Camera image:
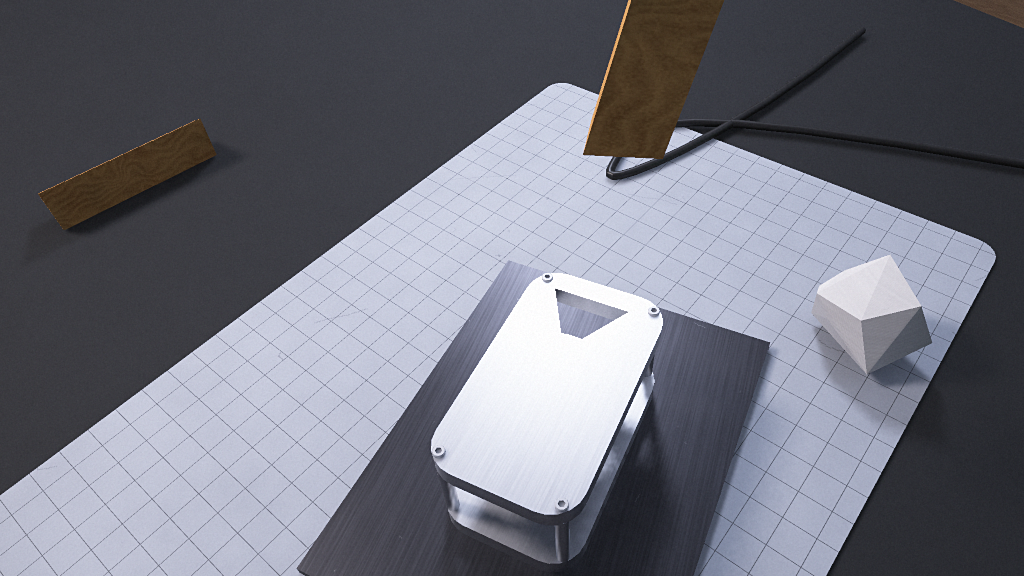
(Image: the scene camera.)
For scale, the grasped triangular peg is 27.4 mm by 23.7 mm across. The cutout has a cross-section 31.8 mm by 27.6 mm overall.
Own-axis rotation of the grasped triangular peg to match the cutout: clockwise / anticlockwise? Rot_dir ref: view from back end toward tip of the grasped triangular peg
Anticlockwise
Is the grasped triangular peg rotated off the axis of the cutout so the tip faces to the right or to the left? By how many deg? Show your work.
Tip at (612, 144)
30 mm back along its center line: (645, 46)
If it were straight, that would be at (616, 53)
The difference has a component of 29.1 px to the right
At about 3.7 px/mm, that's 29.1 / 3.7 = 7.9 mm
Its back end leans asin(7.9 / 30) = 15° that way, so its tip points to the left
=> Left, 15°
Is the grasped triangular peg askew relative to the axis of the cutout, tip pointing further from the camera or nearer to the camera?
Nearer
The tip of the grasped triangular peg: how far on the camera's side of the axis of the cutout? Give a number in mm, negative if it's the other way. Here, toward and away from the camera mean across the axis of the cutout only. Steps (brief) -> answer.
Tip at (612, 144), cutout at (582, 315)
Gap along the axis ≈ 84.2 mm
Pushed straight in, it lands at (603, 323)
Its miss has a component of 6.4 px nearer to the camera
Scale that way ≈ 1.97 px/mm
Offset = 6.4 / 1.97 = 3.2 mm
=> 3.2
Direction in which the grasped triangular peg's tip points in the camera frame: [-0.22, 0.78, 0.58]
